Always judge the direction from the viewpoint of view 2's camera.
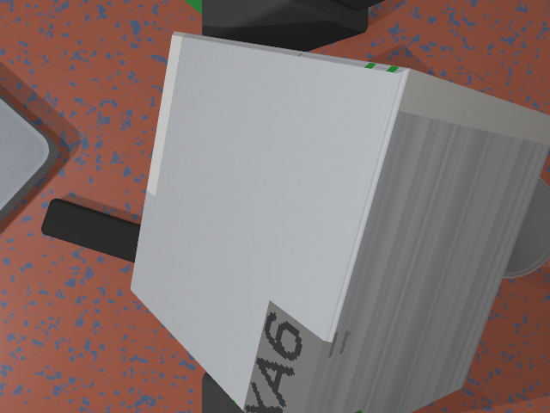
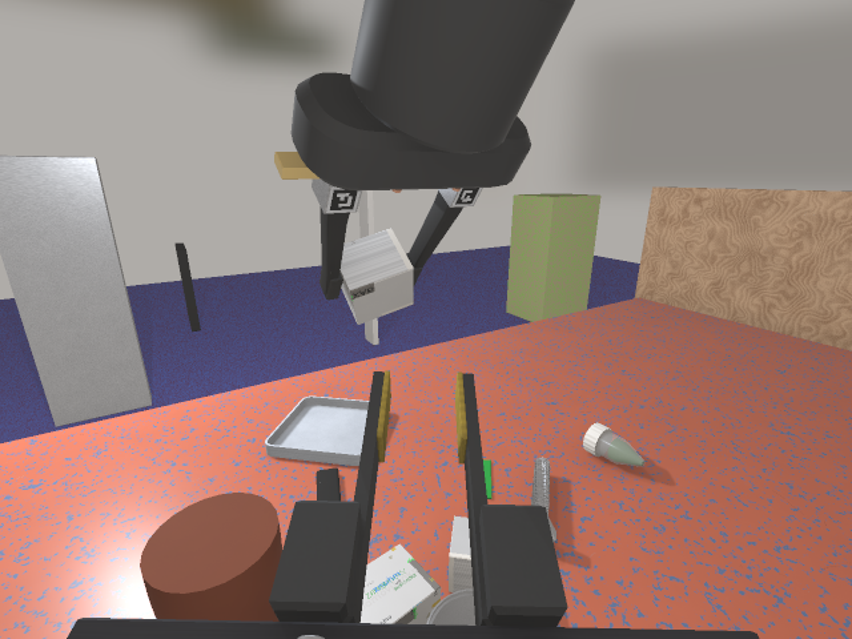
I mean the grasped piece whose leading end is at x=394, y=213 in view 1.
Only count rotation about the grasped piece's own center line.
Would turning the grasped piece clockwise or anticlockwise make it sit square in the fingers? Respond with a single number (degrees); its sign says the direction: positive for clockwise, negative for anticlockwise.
19
